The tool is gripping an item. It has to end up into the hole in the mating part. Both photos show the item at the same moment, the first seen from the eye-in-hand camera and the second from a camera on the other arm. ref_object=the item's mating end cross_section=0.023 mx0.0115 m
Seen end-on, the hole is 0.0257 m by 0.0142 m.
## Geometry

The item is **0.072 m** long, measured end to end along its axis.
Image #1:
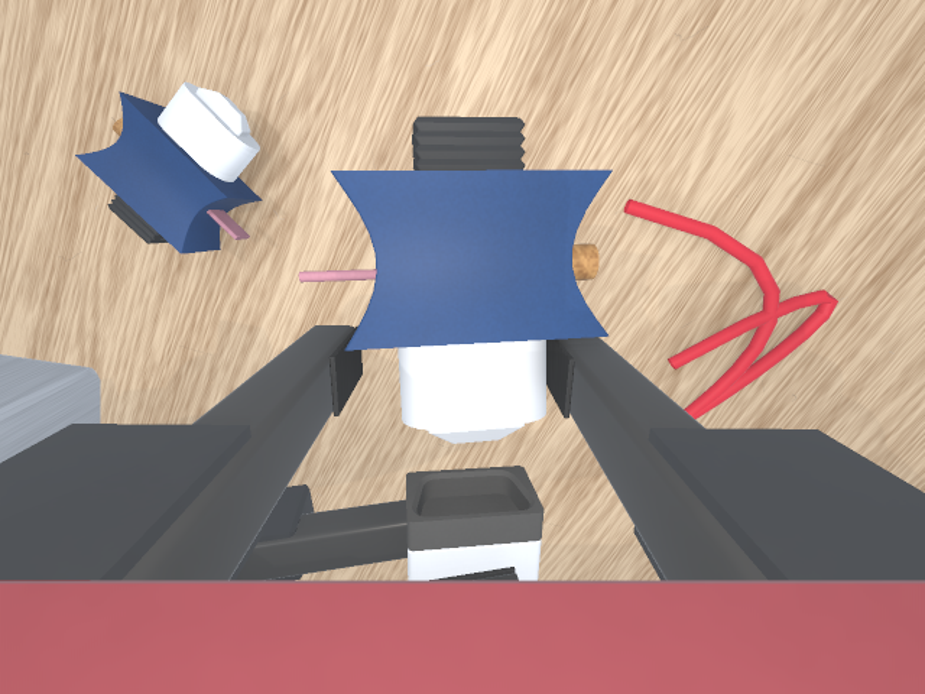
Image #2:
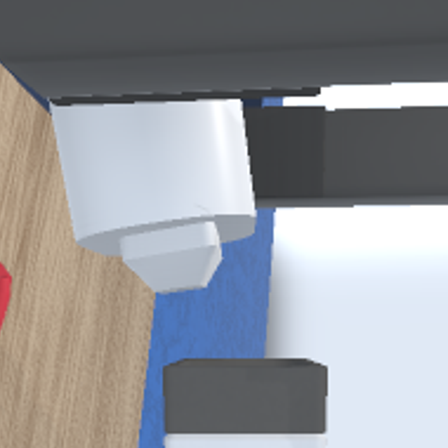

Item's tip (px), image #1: (474,437)
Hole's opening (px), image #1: (471,491)
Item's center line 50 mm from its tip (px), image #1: (468,228)
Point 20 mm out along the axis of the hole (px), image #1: (473,413)
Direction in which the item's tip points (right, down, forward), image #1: [0.03, 0.99, 0.16]
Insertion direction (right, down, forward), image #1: [-0.02, 0.96, 0.29]
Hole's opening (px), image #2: (245,362)
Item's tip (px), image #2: (181,289)
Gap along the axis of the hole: 9.3 mm
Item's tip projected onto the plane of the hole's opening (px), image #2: (182,361)
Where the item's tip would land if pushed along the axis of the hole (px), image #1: (473,470)
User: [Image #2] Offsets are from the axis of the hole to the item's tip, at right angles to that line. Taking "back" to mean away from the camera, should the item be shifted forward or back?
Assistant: forward
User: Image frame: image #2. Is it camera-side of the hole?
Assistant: No.
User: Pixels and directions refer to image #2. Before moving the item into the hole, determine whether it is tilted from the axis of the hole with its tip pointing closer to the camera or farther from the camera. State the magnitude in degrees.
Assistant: Farther, 2 degrees
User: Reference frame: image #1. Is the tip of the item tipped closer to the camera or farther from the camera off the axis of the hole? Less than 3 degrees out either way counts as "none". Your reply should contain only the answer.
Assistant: Closer
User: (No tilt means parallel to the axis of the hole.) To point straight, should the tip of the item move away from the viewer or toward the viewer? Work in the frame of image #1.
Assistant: away
